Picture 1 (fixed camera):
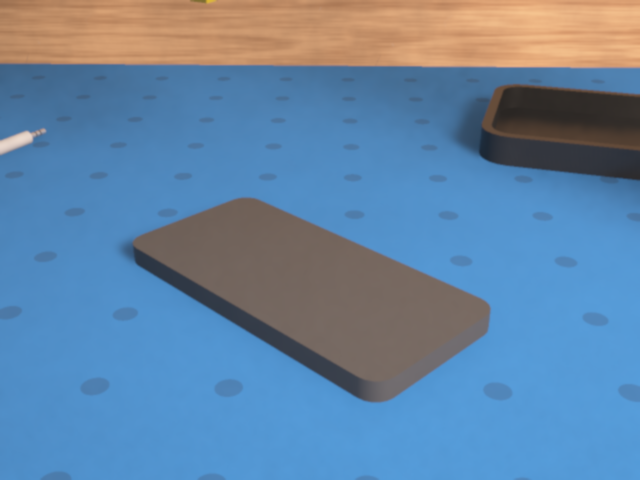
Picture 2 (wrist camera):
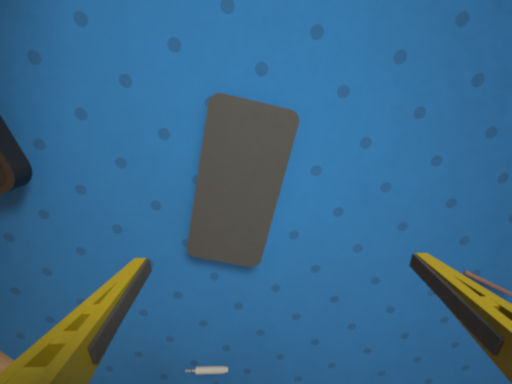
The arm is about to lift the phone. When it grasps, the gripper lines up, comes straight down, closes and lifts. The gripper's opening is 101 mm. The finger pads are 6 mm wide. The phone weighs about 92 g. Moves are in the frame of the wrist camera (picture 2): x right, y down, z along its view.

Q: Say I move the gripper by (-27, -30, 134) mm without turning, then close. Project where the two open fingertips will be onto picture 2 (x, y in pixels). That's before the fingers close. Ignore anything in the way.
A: (183, 189) and (291, 188)

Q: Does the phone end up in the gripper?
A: Yes.

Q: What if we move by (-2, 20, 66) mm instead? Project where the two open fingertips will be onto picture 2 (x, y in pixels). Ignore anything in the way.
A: (190, 264) and (344, 261)

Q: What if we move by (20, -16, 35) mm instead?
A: (216, 215) and (406, 212)

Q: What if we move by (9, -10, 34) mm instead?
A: (195, 227) and (387, 223)

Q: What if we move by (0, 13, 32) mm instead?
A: (177, 271) and (372, 268)
